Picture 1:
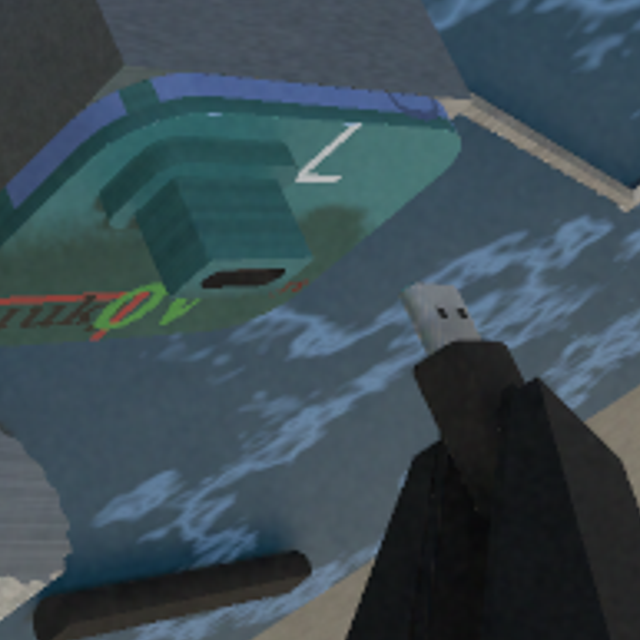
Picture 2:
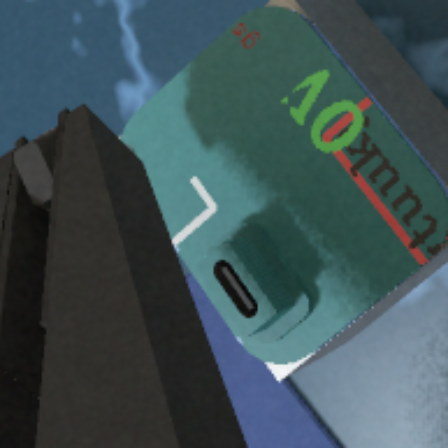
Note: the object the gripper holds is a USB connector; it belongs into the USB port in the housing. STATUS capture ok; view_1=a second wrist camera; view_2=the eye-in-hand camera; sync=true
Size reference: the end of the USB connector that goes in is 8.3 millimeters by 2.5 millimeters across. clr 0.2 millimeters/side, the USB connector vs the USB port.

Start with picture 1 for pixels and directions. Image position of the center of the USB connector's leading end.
(426, 289)

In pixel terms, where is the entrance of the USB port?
(243, 278)

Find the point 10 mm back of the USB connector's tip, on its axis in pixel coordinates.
(472, 384)

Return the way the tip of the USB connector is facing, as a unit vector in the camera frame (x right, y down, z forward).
[-0.46, -0.83, 0.32]

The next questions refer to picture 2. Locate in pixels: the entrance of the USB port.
(235, 288)

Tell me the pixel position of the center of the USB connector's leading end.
(136, 170)

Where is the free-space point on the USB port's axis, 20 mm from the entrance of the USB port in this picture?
(174, 307)

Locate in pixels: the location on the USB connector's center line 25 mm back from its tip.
(46, 173)

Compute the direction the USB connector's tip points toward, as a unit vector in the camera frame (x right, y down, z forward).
[0.43, 0.17, 0.89]

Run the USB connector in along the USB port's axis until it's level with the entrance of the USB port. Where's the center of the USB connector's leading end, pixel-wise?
(144, 170)

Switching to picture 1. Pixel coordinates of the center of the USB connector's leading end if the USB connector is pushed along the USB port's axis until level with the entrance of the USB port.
(415, 265)

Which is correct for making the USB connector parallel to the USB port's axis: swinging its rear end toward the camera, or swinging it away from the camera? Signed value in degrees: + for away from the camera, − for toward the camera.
-1

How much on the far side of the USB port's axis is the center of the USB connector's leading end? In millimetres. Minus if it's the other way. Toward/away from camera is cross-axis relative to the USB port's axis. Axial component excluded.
15.7

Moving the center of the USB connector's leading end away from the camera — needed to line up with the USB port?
no

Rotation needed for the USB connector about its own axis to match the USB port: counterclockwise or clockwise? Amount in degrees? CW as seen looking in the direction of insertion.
counterclockwise, 9 degrees
